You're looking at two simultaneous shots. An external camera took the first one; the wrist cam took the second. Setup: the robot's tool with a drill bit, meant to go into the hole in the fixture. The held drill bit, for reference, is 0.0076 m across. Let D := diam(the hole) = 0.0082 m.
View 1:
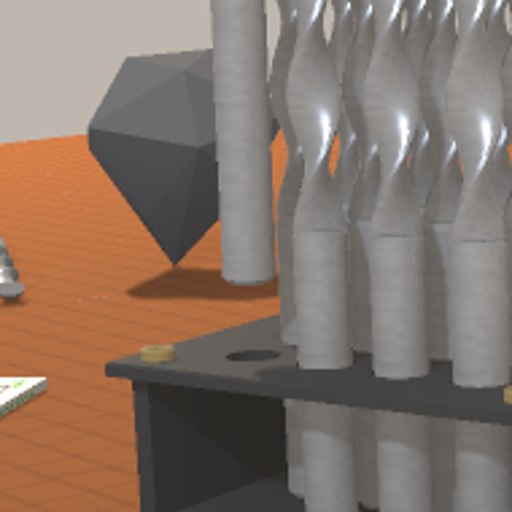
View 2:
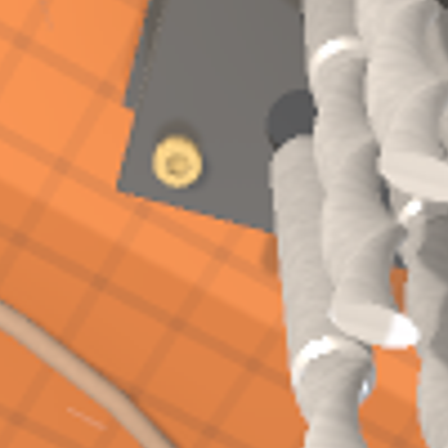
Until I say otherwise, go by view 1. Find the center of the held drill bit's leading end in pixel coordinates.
[249, 280]
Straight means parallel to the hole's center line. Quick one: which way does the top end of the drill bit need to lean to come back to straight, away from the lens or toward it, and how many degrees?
Away from the lens, 3°
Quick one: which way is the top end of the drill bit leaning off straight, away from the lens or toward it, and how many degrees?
Toward the lens, 3°
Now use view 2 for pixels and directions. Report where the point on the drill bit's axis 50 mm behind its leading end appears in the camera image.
[339, 422]
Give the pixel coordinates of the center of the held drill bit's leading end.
[307, 167]
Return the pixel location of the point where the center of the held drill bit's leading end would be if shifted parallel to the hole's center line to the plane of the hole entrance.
[304, 125]
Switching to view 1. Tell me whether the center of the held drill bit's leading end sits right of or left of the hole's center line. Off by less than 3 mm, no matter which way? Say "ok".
ok
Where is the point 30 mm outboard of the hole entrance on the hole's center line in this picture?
[242, 148]
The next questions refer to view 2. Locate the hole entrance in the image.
[304, 126]
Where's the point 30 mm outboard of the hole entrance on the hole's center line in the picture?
[313, 247]
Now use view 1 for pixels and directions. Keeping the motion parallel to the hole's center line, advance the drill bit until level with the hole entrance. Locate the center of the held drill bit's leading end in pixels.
[253, 355]
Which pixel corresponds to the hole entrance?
[253, 355]
